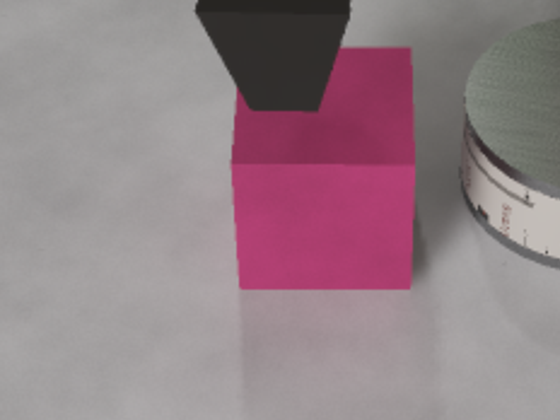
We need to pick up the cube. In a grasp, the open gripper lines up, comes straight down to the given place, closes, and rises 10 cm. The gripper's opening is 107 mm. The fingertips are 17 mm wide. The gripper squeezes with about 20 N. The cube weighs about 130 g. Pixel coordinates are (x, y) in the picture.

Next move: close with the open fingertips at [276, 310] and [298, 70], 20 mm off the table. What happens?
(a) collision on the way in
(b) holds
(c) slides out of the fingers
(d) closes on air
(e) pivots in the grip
b
